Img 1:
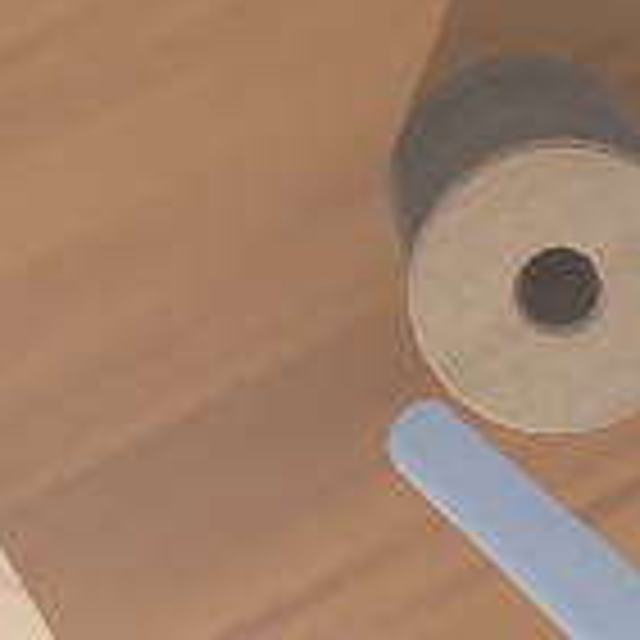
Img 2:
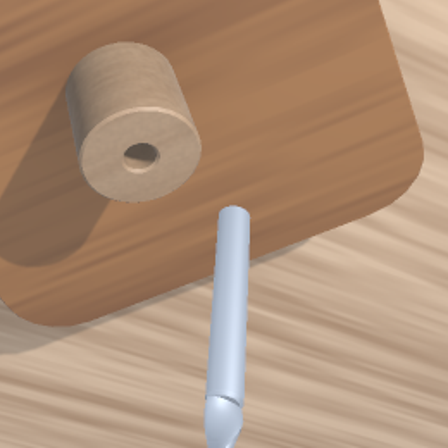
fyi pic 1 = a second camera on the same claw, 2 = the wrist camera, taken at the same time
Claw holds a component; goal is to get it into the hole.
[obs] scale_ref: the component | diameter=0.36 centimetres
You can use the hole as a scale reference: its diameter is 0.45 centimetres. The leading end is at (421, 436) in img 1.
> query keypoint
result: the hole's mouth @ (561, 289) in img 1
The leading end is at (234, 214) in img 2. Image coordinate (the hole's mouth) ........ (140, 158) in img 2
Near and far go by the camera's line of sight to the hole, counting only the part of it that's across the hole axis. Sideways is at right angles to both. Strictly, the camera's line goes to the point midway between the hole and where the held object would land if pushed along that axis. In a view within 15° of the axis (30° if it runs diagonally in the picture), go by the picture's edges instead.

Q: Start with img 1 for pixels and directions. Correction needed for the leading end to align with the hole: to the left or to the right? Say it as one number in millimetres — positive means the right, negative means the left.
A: 8.9

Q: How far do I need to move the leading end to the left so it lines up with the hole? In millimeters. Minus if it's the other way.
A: -8.9

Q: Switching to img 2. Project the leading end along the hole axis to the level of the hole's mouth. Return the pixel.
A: (207, 145)

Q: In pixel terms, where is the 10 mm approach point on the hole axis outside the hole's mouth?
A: (155, 210)

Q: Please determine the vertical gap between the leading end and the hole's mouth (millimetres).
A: 12.9 mm

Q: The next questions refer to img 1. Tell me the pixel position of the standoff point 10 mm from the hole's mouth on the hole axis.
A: (591, 368)

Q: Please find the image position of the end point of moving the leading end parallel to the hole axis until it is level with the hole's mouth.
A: (399, 326)

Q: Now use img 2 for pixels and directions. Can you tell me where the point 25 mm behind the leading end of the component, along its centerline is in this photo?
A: (224, 404)
